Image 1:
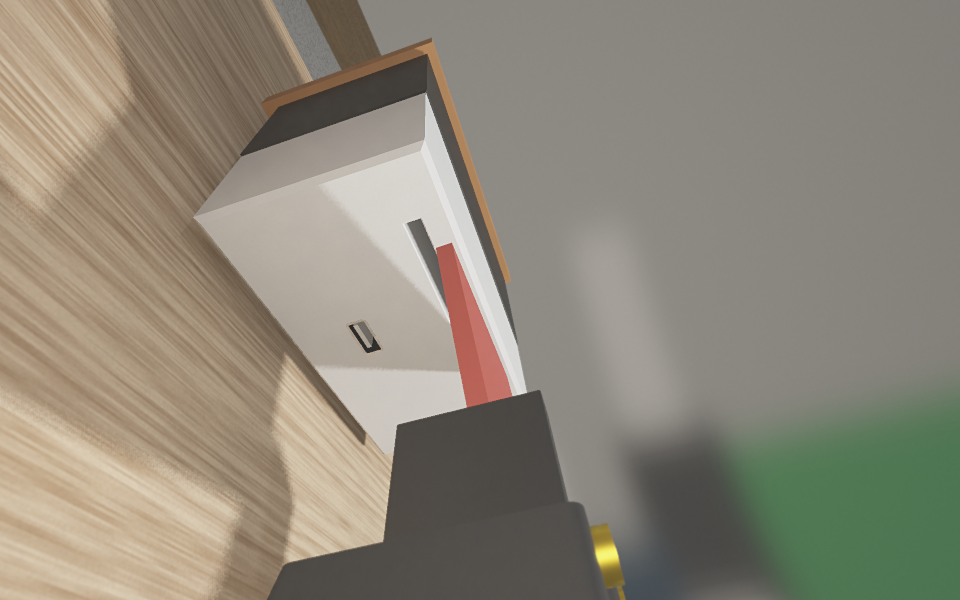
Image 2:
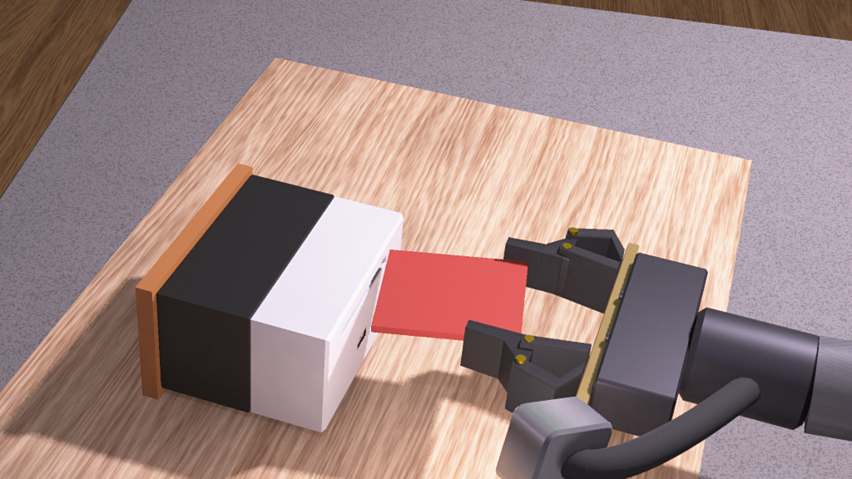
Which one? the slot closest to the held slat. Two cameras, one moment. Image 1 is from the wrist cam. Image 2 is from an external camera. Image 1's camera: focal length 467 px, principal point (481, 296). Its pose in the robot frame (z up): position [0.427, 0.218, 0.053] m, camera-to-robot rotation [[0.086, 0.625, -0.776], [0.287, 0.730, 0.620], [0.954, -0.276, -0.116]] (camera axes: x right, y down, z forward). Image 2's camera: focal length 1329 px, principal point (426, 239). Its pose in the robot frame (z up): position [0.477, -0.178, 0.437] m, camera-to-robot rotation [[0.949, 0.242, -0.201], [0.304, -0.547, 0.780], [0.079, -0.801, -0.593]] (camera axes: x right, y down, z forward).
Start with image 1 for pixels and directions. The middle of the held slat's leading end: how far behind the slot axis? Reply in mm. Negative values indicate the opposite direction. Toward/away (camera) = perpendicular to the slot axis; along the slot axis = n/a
-2.2

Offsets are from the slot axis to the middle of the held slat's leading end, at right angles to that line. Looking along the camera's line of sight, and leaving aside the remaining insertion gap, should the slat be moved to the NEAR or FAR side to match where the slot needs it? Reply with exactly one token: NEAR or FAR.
FAR

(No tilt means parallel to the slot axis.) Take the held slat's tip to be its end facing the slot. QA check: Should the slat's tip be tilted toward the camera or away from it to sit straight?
The tip should be tilted 10° away from the camera.

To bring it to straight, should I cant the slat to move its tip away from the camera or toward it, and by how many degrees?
Tip away from the camera, 10°

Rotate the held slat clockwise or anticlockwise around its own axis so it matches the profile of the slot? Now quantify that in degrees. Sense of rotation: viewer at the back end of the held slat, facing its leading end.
1° anticlockwise

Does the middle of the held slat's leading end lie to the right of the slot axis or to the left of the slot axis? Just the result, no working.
Right

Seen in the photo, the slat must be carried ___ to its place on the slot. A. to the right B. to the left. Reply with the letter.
B
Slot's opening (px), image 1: (453, 312)
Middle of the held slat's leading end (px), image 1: (477, 323)
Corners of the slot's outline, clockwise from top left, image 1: (404, 224), (420, 219), (491, 378), (478, 381)
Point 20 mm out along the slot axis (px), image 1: (456, 363)
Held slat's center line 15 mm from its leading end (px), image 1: (489, 369)
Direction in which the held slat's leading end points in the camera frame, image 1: [-0.19, -0.74, 0.65]
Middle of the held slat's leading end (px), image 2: (380, 289)
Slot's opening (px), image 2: (364, 295)
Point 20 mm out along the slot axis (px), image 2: (403, 305)
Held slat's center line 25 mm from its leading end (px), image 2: (432, 293)
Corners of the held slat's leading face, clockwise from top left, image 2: (389, 249), (389, 255), (371, 332), (371, 325)
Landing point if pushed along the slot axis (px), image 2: (364, 284)
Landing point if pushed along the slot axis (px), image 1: (475, 304)
